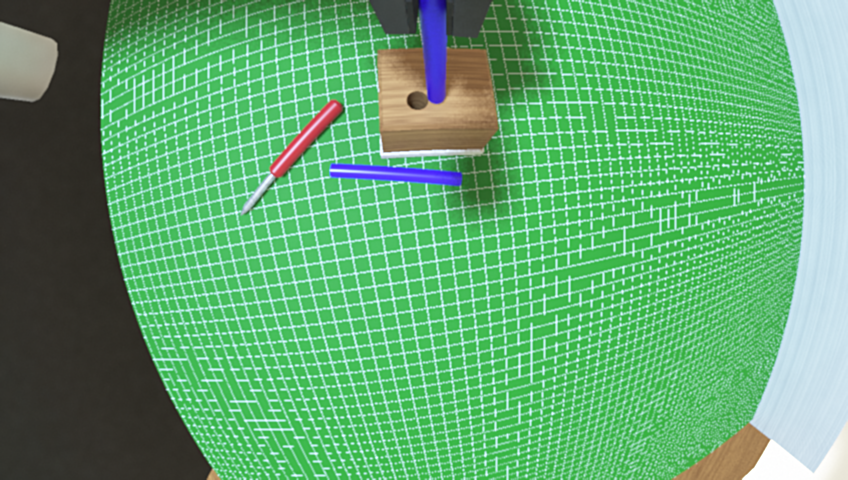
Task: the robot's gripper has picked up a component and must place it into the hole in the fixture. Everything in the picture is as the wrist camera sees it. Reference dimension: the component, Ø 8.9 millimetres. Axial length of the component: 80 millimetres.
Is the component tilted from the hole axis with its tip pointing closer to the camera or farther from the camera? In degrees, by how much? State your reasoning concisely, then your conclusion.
If it were straight, the component would be seen about 29° from end-on
It's seen about 26° from end-on
Its back end leans 29 - 26 = 3° closer to the camera, so its tip points farther from the camera
So: 3 degrees farther
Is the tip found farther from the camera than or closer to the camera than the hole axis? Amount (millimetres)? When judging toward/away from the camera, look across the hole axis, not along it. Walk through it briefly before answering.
Tip at (436, 95), hole at (417, 100)
Gap along the axis ≈ 1.7 mm
Pushed straight in, it lands at (435, 97)
Its miss has a component of 6.2 px farther from the camera
Scale that way ≈ 1.72 px/mm
Offset = 6.2 / 1.72 = 3.6 mm
So: 3.6 mm farther
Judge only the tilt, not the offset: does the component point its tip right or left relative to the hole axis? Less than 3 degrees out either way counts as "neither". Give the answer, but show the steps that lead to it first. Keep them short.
Tip at (436, 95)
50 mm back along its center line: (434, 39)
If it were straight, that would be at (451, 35)
The difference has a component of 16.2 px left
At about 2.78 px/mm, that's 16.2 / 2.78 = 5.8 mm
Its back end leans asin(5.8 / 50) = 7° that way, so its tip points right
So: Right
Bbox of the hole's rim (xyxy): [406, 91, 428, 110]
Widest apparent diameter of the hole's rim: 22 px
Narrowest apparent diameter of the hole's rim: 19 px
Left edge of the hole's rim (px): (406, 98)
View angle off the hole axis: 27 degrees
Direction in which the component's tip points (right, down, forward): [0.05, 0.01, 1.00]
